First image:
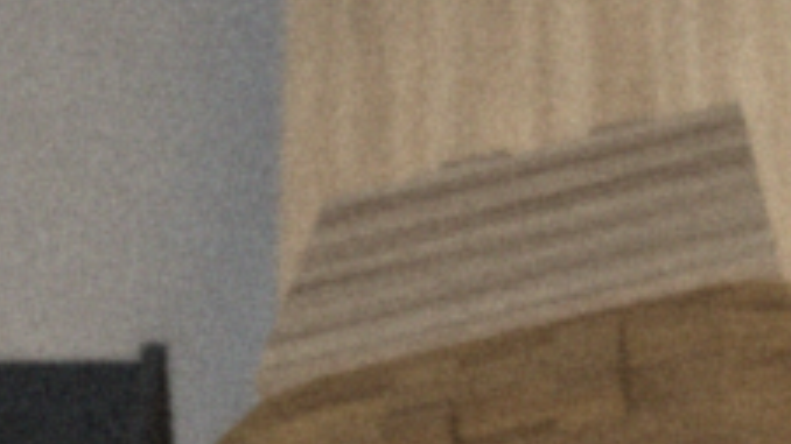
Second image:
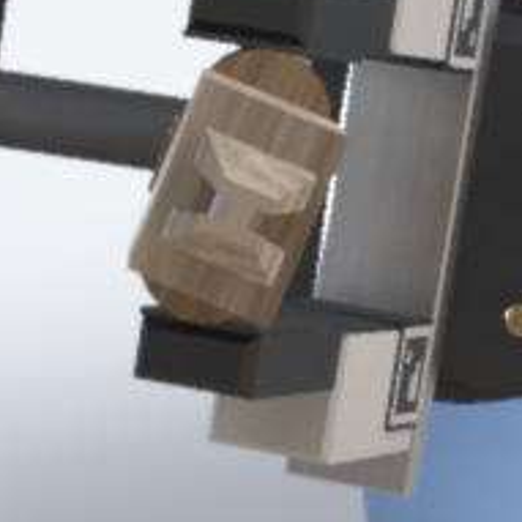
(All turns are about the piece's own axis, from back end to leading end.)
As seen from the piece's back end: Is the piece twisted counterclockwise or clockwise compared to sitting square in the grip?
Counterclockwise
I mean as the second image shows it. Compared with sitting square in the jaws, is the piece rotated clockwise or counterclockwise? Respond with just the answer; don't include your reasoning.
Clockwise
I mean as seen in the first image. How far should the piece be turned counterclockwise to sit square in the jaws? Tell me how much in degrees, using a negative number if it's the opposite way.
-14
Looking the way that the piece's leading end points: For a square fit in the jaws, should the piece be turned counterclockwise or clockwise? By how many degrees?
Clockwise, 14°
